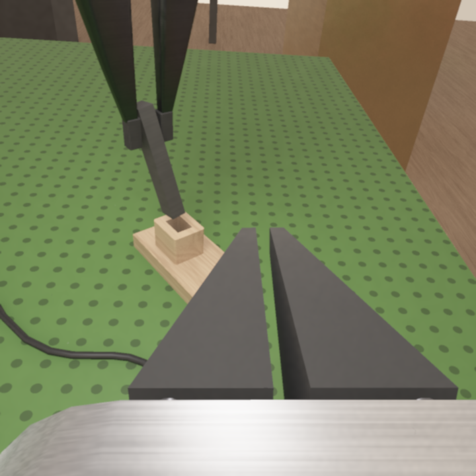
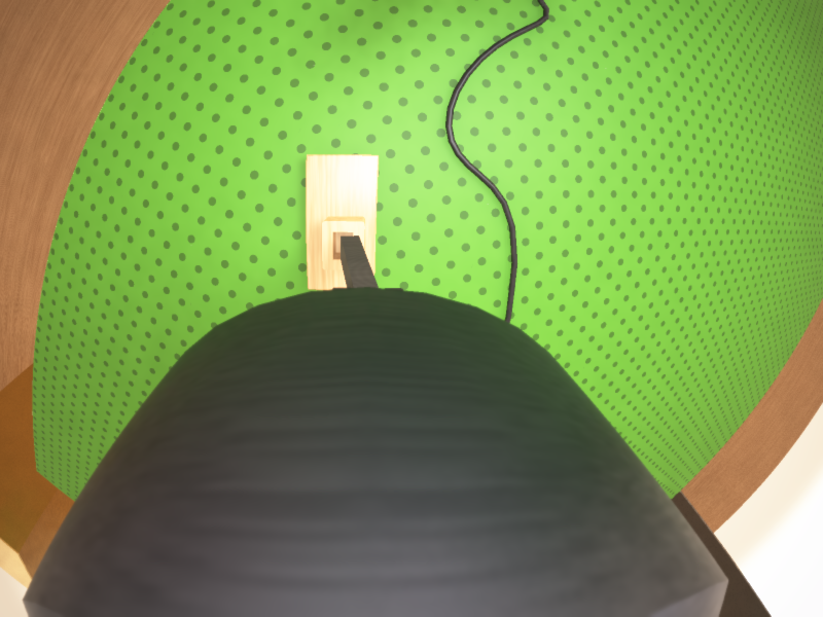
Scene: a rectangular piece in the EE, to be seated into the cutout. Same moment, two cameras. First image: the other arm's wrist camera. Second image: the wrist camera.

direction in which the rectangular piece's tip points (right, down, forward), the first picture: [0.18, 0.81, 0.56]
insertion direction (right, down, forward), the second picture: [-0.11, -0.37, 0.92]
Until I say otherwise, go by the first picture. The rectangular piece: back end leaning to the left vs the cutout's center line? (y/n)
yes
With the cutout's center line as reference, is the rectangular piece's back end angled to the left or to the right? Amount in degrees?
left, 14°
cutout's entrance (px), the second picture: (342, 246)
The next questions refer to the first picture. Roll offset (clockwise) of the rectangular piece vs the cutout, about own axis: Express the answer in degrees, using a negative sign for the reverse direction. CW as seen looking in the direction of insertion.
0
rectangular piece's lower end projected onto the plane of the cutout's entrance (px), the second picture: (350, 243)
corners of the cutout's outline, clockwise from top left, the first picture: (165, 221), (179, 215), (192, 227), (177, 232)
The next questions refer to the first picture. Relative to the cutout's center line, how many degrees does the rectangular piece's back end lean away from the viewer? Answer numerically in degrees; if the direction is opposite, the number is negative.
4
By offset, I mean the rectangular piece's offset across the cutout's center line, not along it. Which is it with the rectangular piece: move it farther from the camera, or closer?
Move it farther from the camera, 3.7 mm.
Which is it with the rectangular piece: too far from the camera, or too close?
Too close to the camera, 3.7 mm.
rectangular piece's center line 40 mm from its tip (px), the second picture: (359, 282)
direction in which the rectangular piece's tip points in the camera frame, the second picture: [-0.26, -0.54, 0.80]
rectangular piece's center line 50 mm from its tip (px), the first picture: (153, 146)
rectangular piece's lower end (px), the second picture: (349, 248)
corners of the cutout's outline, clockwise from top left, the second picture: (332, 232), (353, 232), (353, 259), (332, 259)
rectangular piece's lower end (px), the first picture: (173, 212)
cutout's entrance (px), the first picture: (178, 224)
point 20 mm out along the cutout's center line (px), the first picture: (178, 200)
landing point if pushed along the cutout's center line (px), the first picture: (174, 227)
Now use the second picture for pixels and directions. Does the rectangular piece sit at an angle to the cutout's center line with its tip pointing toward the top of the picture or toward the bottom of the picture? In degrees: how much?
up, 11°
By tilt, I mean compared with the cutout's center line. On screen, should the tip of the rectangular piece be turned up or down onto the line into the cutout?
down
